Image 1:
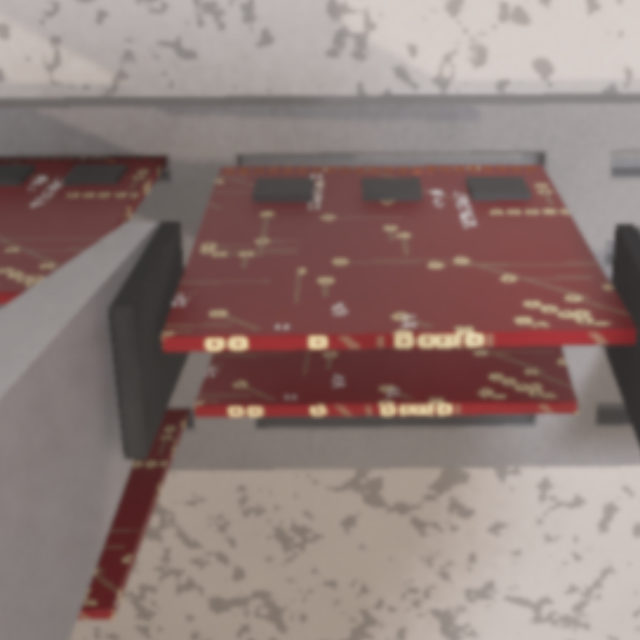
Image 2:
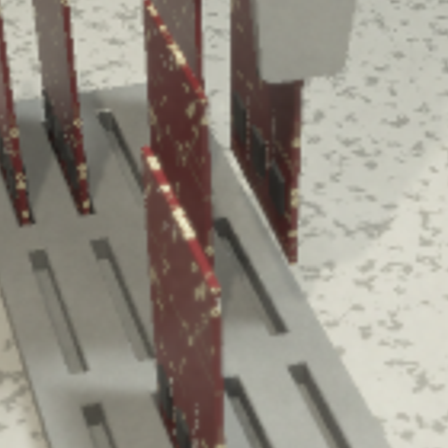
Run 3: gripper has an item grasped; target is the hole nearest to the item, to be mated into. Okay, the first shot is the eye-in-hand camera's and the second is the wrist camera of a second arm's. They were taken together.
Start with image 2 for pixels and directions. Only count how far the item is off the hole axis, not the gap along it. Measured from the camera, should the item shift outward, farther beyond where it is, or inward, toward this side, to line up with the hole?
Inward
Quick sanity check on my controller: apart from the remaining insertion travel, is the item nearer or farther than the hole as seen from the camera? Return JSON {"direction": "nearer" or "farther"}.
{"direction": "farther"}
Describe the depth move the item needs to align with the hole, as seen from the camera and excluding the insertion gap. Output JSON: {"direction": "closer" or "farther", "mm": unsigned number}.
{"direction": "closer", "mm": 1.9}
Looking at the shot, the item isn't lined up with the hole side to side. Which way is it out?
Right
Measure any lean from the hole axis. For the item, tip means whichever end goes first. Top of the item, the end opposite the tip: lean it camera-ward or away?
Away
